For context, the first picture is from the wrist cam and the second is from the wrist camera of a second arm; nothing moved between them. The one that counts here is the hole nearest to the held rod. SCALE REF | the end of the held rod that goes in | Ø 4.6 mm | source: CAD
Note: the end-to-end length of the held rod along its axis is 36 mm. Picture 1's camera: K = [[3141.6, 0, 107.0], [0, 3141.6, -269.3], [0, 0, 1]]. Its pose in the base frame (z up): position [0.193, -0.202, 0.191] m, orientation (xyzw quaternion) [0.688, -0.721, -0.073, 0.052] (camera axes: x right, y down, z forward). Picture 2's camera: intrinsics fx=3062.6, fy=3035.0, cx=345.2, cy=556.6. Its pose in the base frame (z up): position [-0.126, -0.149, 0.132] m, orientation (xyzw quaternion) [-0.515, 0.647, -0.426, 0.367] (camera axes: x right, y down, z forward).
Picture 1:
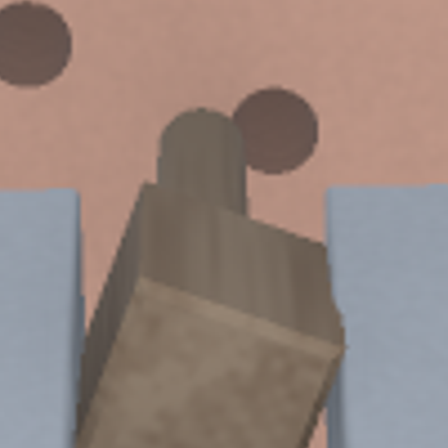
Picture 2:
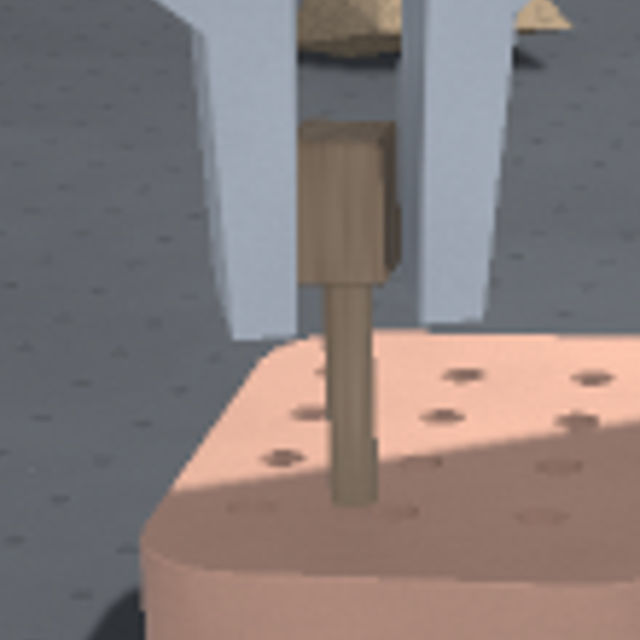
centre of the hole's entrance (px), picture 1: (273, 131)
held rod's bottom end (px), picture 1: (201, 149)
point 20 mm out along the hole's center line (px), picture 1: (285, 258)
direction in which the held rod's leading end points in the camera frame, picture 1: [0.02, -0.18, 0.98]
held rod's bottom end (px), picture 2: (354, 498)
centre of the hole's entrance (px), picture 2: (394, 511)
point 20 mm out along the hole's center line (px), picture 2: (388, 313)
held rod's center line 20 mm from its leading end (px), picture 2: (346, 298)
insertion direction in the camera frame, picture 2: [0.04, 0.93, 0.37]
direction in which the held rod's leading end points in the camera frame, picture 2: [0.04, 0.93, 0.37]
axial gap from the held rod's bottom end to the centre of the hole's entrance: 2 mm
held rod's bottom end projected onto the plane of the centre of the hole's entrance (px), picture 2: (355, 517)
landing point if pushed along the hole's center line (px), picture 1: (201, 139)
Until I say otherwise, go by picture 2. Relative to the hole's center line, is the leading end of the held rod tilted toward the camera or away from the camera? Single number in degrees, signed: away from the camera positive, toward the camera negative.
0
